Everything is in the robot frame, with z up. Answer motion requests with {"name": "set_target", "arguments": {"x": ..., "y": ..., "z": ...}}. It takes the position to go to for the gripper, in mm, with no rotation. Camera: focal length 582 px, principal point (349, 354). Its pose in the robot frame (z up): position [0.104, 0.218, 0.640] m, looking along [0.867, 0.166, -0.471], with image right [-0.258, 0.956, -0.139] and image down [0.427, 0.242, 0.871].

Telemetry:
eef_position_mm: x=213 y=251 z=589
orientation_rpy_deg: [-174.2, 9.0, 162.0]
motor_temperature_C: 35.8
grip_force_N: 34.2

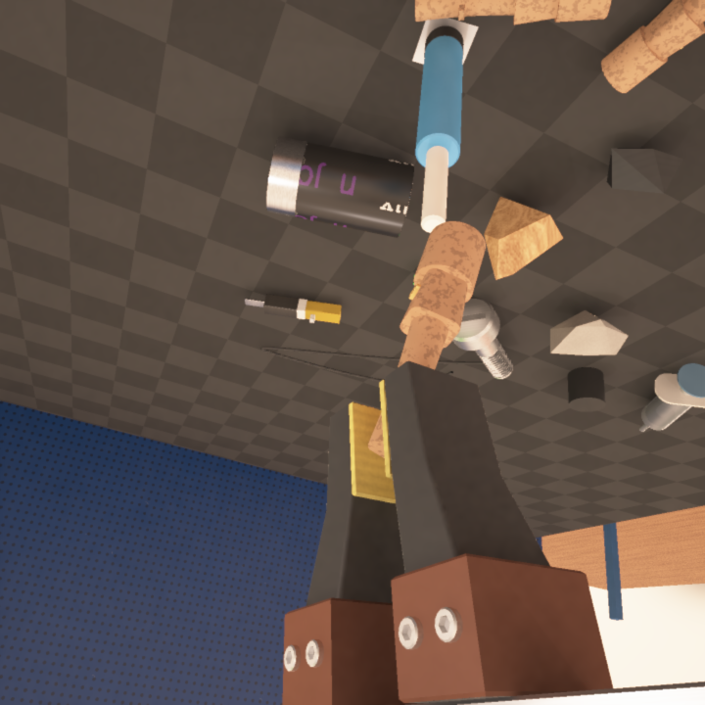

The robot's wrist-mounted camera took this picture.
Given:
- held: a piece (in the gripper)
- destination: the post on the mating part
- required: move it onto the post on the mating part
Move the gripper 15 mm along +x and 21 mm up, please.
{"name": "set_target", "arguments": {"x": 228, "y": 251, "z": 610}}
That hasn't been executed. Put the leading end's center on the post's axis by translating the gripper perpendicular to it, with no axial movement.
{"name": "set_target", "arguments": {"x": 222, "y": 248, "z": 590}}
